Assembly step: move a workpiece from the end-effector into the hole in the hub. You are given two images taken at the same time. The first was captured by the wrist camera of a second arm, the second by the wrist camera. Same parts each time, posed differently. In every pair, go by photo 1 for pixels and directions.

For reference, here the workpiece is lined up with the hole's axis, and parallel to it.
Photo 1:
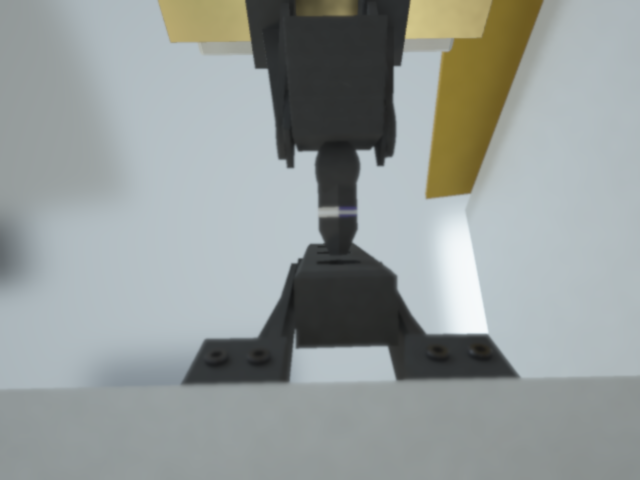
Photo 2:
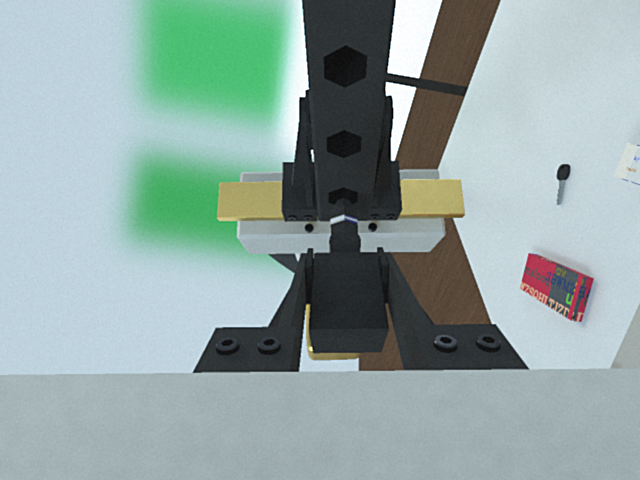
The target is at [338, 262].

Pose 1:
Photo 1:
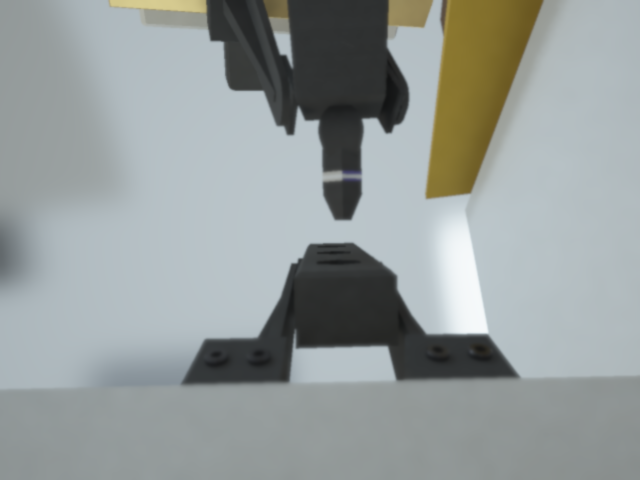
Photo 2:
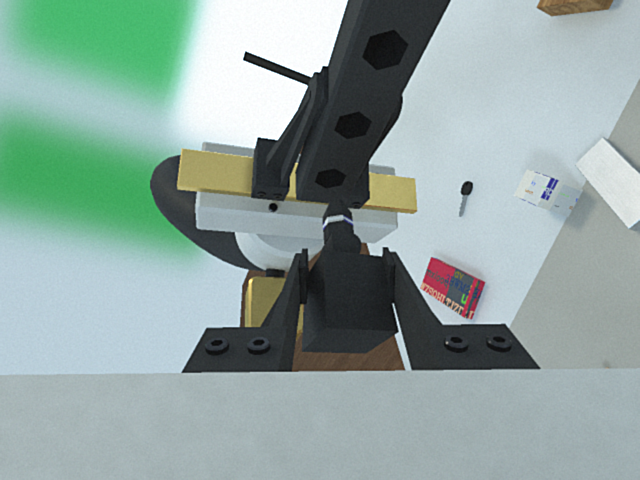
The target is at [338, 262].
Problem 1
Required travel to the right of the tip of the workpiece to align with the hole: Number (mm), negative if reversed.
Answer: -1.5

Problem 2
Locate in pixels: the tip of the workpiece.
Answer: [343, 220]

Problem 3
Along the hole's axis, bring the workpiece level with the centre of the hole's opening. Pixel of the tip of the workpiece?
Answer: [344, 262]

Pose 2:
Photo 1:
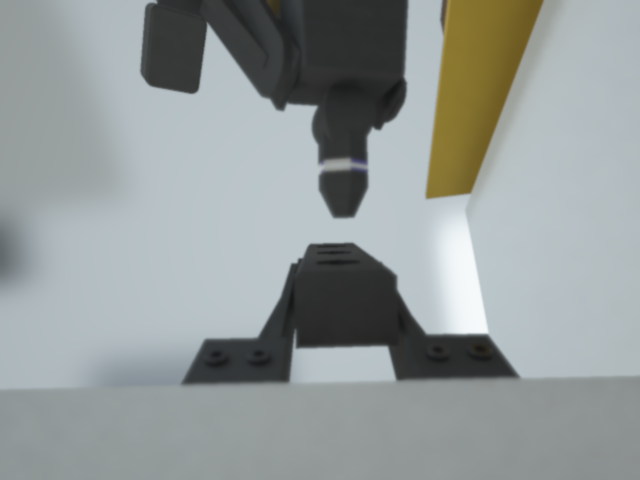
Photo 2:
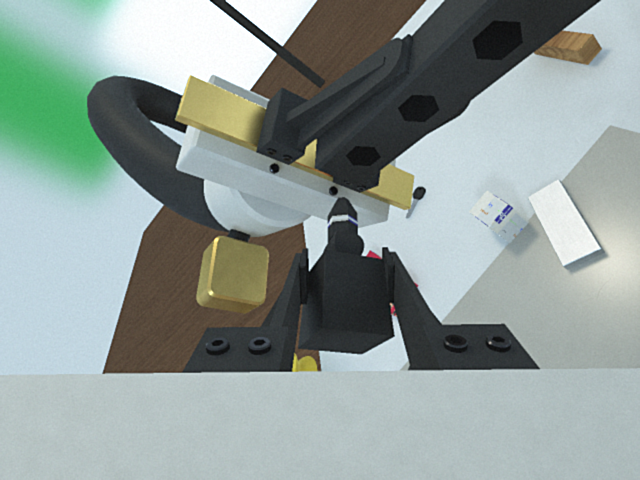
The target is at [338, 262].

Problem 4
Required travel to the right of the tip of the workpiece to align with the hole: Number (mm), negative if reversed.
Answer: -1.6

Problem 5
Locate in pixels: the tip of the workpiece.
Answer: [343, 217]

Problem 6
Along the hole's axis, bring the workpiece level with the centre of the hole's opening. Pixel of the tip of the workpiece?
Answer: [344, 269]
